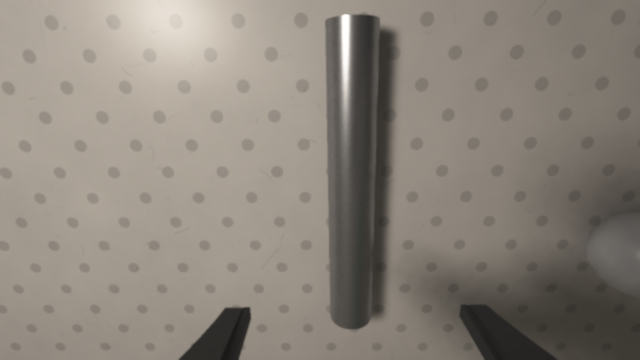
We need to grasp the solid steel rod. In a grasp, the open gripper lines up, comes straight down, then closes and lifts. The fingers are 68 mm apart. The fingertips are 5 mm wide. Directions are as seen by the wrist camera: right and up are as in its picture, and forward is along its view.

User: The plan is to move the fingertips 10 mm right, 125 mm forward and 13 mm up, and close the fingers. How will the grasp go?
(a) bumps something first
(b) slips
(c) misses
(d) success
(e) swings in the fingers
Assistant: e
